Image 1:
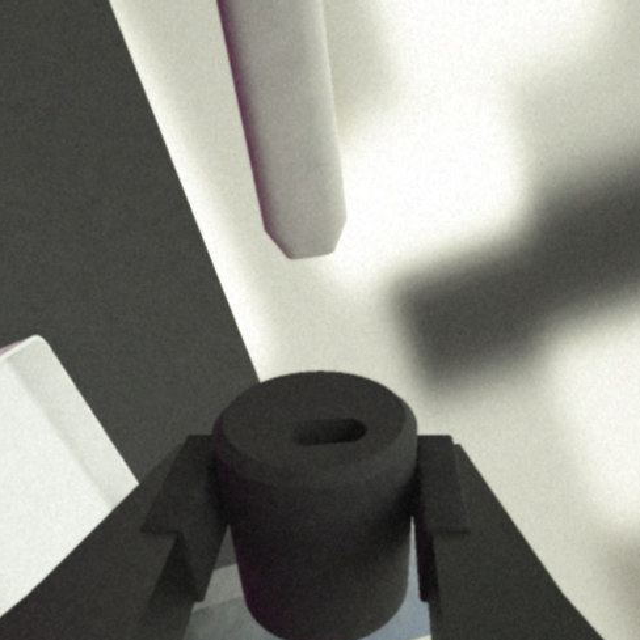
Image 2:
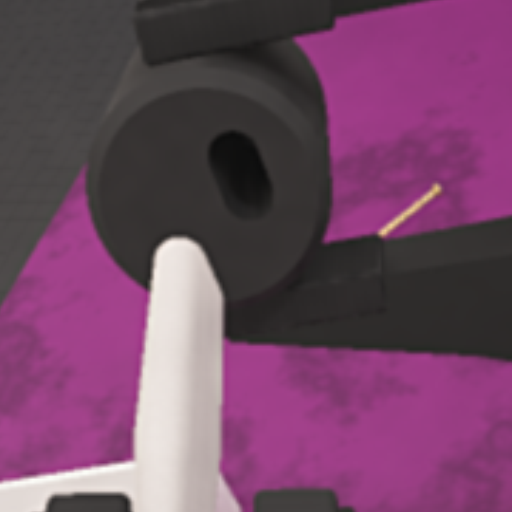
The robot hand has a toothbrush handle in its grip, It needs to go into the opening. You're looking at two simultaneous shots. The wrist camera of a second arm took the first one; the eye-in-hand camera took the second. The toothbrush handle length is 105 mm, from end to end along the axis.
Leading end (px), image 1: [311, 253]
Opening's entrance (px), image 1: [327, 431]
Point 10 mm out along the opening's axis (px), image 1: [324, 375]
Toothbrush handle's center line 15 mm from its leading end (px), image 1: [290, 130]
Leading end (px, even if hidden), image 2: [191, 266]
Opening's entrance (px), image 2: [241, 176]
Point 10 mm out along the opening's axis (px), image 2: [238, 200]
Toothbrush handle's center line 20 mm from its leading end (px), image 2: [185, 352]
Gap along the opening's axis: 26.0 mm
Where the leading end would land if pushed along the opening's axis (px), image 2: [204, 195]
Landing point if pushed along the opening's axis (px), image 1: [320, 412]
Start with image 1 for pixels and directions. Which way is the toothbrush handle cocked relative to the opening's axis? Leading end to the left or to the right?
Right
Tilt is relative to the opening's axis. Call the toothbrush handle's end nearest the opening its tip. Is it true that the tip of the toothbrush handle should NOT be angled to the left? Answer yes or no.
no
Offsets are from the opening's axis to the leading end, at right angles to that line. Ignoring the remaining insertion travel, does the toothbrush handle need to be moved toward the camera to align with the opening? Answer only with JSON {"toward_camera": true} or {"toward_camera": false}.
{"toward_camera": true}
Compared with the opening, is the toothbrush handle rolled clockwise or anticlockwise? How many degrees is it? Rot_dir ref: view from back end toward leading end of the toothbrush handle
0°
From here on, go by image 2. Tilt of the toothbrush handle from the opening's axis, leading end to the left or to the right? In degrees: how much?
3° left
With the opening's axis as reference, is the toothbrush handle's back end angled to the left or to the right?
Right
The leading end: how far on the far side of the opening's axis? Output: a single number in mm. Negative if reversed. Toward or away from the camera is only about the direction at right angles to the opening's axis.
+3.5
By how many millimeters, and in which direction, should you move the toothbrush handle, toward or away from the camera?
3.5 mm toward the camera
